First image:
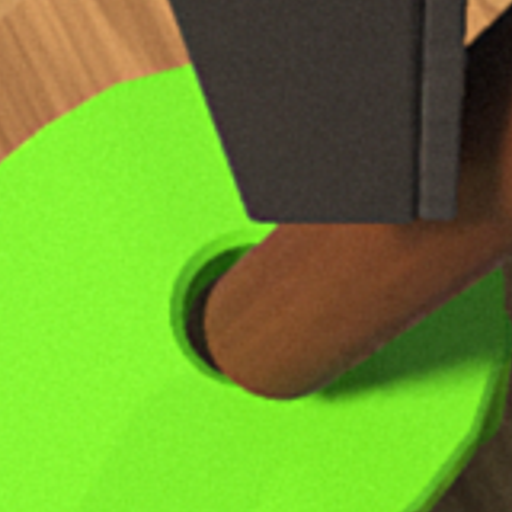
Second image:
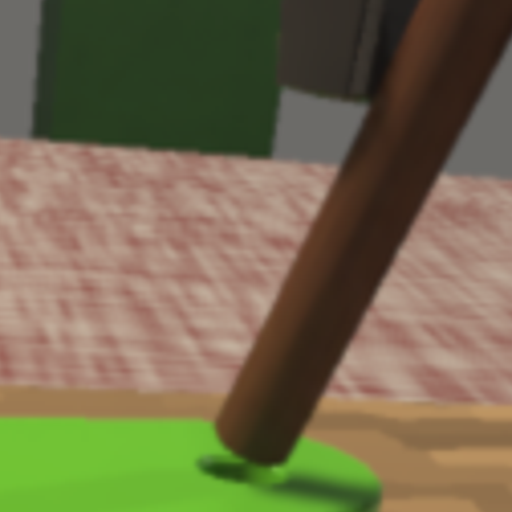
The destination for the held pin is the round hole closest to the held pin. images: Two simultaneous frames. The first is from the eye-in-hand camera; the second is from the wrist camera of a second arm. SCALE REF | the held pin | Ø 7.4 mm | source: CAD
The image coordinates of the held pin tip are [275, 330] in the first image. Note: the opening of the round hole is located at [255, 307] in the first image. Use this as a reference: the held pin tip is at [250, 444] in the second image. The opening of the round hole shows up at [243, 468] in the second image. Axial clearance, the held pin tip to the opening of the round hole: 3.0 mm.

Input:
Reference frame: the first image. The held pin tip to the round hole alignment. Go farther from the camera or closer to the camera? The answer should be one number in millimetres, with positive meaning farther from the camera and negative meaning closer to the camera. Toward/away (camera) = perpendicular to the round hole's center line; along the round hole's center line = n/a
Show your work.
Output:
The first image: tip at [275, 330], round hole at [255, 307]
The second image: tip at [250, 444], round hole at [243, 468]
Let g be the gap along the axis, d the offset away from the first image's camera, and s the offset to the right in the first image
s ≈ 0.8 mm
In the first image it looks -1.2 mm out along the axis: 0.37 g + 0.93 d - 0.01 s = -1.2
In the second image it looks 2.1 mm out along the axis: 0.96 g + 0.28 d - 0.06 s = 2.1
Solving: g = 3.0 mm, d = -2.5 mm
=> 2.5

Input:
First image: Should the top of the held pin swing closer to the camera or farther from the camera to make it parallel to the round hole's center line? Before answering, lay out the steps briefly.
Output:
Tip at [275, 330]
20 mm back along its center line: [424, 208]
If it were straight, that would be at [252, 152]
The difference has a component of 64.7 px closer to the camera
At about 22.4 px/mm, that's 64.7 / 22.4 = 2.9 mm
Its top leans asin(2.9 / 20) = 8° that way, so its tip points farther from the camera
=> farther

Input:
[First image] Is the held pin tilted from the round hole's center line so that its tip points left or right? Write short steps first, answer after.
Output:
Tip at [275, 330]
20 mm back along its center line: [424, 208]
If it were straight, that would be at [252, 152]
The difference has a component of 163.6 px right
At about 24.58 px/mm, that's 163.6 / 24.58 = 6.7 mm
Its top leans asin(6.7 / 20) = 20° that way, so its tip points left
=> left
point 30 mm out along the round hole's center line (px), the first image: [211, 15]
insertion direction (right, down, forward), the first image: [0.00, 0.35, 0.94]
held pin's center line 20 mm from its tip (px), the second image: [353, 241]
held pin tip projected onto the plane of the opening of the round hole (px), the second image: [245, 478]
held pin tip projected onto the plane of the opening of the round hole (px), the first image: [278, 351]

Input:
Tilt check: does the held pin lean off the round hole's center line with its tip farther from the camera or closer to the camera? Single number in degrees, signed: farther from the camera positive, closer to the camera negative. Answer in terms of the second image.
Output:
13
